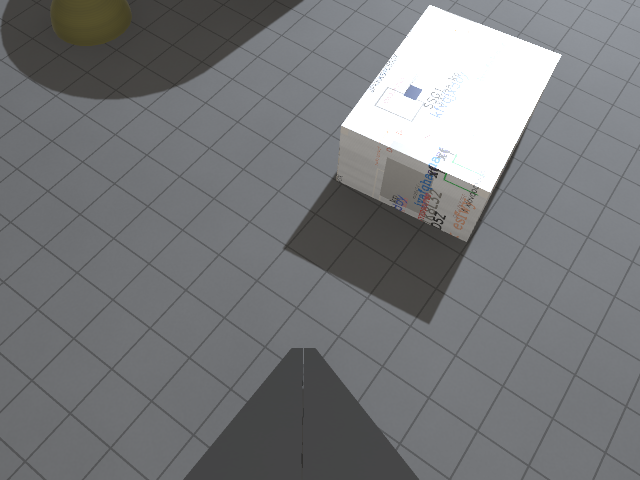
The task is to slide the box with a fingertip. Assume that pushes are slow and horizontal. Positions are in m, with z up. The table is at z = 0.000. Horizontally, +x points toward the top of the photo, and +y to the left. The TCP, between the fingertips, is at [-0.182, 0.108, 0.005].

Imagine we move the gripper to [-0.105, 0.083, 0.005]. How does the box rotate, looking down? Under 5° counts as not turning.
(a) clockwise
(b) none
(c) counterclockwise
a
